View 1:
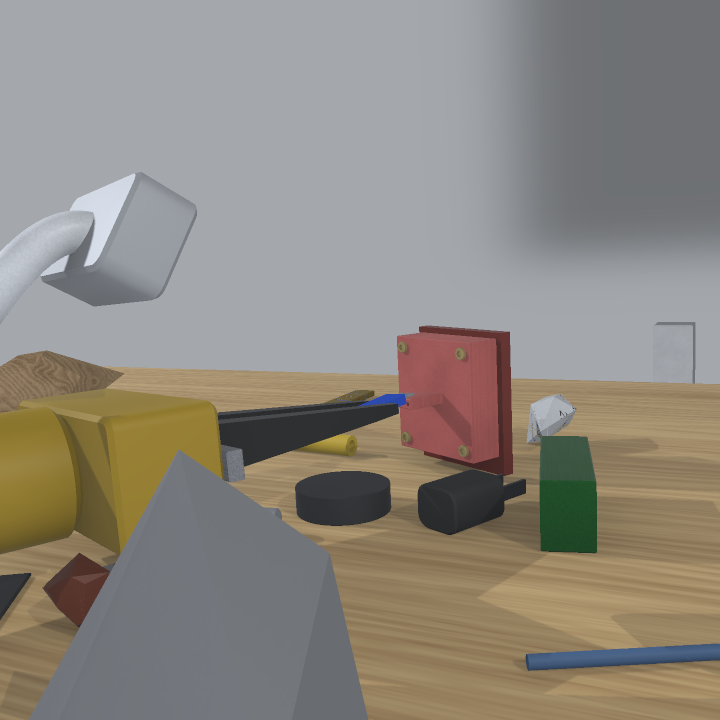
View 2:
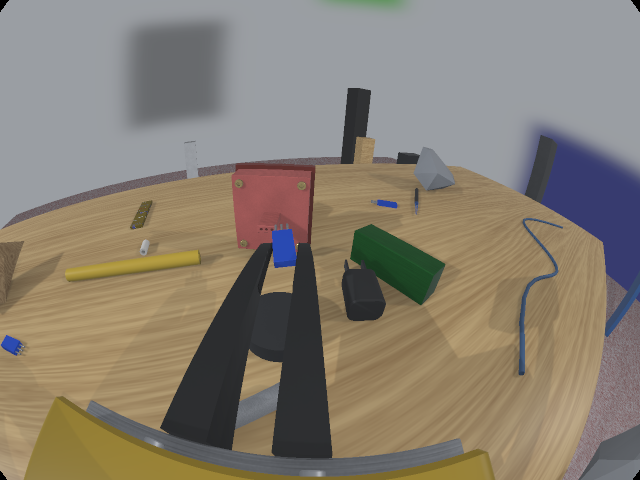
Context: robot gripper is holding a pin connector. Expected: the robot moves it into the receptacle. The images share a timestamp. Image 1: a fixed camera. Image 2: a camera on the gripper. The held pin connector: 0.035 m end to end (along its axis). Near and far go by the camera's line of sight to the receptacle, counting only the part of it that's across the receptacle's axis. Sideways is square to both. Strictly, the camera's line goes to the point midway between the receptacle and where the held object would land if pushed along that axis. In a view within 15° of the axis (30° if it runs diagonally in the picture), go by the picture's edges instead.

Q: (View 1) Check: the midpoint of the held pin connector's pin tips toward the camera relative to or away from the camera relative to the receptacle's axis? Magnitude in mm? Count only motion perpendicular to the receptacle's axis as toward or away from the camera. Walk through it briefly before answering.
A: View 1: tip at [407, 393], receptacle at [402, 403]
View 2: tip at [281, 224], receptacle at [266, 229]
Let g be the gap along the axis, d the offset away from view 1's camera, and s the offset downward in view 1
s ≈ -4.2 mm
In view 1 it looks -3.2 mm out along the axis: 0.78 g + 0.62 d = -3.2
In view 2 it looks 7.2 mm across the axis (right is positive): -0.82 d + 0.58 s = 7.2
Solving: g = 5.2 mm, d = -11.8 mm
Answer: toward, 11.8 mm

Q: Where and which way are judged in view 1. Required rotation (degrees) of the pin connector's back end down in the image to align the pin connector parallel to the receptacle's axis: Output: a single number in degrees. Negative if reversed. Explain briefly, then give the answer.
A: Tip at [407, 393]
10 mm back along its center line: [394, 399]
If it were straight, that would be at [391, 396]
The difference has a component of 3.2 px down in the image
At about 2.14 px/mm, that's 3.2 / 2.14 = 1.5 mm
Its back end leans asin(1.5 / 10) = 9° that way, so its tip points up in the image
Answer: -9

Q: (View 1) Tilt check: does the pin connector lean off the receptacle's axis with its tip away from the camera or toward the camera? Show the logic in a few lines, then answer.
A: If it were straight, the pin connector would be seen about 51° from end-on
It's seen about 42° from end-on
Its back end leans 51 - 42 = 9° toward the camera, so its tip points away from the camera
Answer: away
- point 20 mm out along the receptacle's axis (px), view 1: [370, 409]
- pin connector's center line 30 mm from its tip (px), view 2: [284, 257]
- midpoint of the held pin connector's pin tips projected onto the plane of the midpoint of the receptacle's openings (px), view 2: [282, 220]
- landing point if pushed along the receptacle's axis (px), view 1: [416, 392]

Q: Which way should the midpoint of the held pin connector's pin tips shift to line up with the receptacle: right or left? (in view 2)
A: left

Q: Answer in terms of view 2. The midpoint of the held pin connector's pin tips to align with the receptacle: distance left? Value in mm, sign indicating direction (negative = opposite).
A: 7.7
